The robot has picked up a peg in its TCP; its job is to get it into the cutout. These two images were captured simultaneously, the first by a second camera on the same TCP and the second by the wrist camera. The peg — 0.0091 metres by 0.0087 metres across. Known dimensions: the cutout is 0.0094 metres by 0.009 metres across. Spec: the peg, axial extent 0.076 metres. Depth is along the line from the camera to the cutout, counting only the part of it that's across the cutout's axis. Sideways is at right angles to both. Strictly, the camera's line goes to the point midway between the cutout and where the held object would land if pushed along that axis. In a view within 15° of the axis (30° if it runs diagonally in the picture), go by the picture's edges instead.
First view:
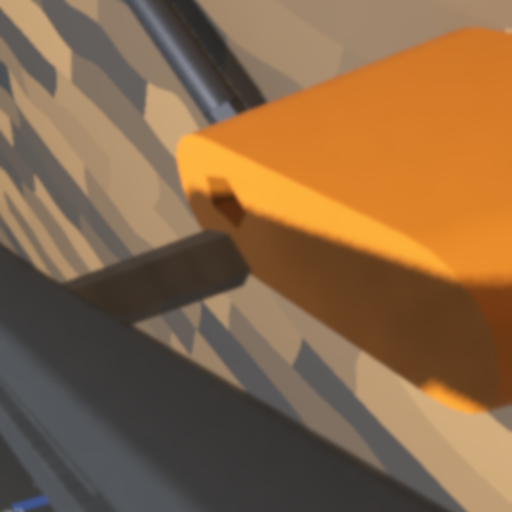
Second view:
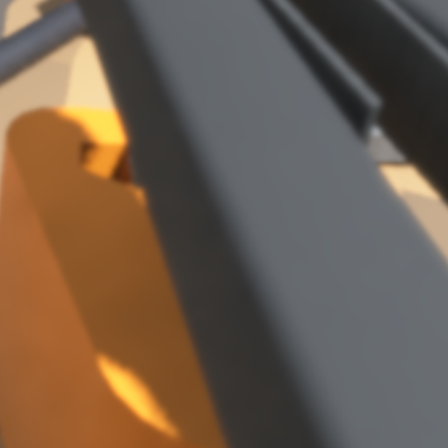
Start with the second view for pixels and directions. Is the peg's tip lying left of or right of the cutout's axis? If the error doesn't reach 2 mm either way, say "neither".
Right

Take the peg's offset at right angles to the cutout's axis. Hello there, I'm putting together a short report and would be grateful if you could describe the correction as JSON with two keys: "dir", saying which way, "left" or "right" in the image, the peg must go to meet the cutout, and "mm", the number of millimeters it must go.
{"dir": "left", "mm": 6}

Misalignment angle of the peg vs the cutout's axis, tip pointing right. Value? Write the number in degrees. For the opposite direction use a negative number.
+1

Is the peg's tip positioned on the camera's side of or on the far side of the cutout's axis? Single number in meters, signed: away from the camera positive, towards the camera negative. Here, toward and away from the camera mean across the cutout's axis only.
-0.012
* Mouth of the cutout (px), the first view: (225, 200)
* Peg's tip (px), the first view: (229, 255)
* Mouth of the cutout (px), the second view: (113, 161)
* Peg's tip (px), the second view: (166, 179)
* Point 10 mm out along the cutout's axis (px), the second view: (123, 94)
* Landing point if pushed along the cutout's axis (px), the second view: (157, 233)
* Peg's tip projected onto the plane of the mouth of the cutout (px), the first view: (288, 234)

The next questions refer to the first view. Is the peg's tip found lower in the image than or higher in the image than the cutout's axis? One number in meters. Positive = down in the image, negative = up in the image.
+0.008
